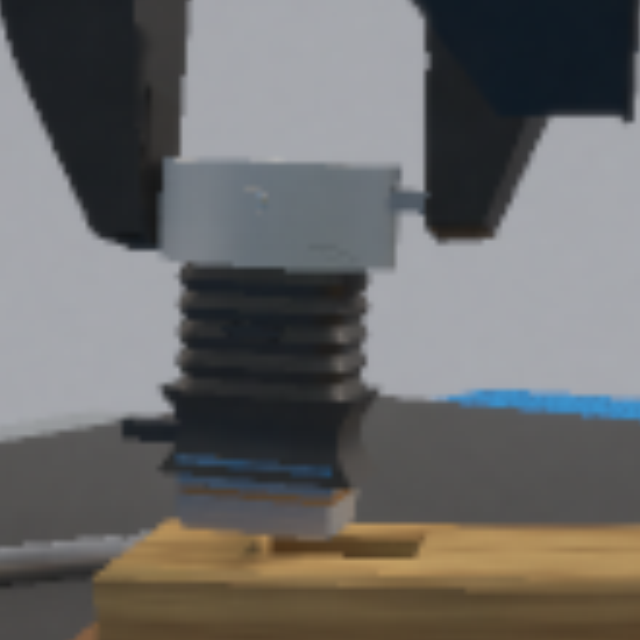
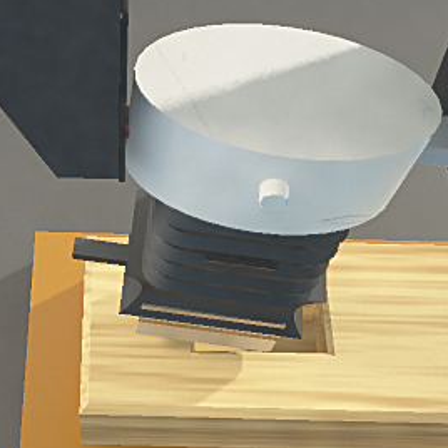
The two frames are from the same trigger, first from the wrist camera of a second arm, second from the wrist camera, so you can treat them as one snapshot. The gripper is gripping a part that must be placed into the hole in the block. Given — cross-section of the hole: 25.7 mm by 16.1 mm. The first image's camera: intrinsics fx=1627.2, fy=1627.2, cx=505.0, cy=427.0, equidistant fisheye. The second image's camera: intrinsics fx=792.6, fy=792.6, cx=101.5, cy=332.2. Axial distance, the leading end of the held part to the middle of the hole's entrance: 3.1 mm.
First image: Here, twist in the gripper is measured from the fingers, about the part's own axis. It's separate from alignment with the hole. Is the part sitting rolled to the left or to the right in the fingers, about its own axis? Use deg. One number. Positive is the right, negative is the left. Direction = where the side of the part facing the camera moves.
-6
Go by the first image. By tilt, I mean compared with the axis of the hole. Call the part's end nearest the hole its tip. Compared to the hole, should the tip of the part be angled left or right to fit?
Right.
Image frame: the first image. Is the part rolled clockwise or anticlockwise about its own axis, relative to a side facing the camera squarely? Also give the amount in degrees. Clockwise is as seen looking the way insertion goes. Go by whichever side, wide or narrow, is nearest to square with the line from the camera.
18 deg clockwise
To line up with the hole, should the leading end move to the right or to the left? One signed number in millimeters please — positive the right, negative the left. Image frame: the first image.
11.2
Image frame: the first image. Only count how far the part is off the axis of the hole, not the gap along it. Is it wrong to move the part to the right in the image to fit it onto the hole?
No
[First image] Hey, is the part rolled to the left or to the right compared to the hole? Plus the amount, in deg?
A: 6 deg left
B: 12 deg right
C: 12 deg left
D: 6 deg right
A
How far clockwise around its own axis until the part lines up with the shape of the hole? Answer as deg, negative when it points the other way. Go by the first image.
-6
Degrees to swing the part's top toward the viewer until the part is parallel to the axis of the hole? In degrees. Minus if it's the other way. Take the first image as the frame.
-1
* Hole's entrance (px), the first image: [337, 544]
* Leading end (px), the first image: [267, 525]
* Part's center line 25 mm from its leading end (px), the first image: [271, 373]
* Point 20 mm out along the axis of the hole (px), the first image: [334, 422]
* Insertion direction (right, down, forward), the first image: [0.00, 0.99, 0.15]
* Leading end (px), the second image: [204, 308]
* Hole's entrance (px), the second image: [259, 313]
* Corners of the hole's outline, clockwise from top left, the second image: [193, 276], [320, 279], [329, 351], [195, 348]
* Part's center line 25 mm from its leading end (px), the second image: [232, 236]
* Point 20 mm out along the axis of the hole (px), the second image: [281, 258]
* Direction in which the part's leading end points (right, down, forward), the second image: [-0.06, 0.44, 0.89]
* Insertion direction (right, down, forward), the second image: [-0.01, 0.45, 0.89]
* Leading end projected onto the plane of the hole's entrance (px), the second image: [202, 315]
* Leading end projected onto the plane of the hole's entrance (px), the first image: [268, 543]
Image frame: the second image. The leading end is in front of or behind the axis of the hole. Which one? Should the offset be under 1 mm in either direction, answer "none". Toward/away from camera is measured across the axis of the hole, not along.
In front
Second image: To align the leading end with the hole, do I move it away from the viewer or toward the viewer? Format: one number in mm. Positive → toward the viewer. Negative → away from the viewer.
-4.5
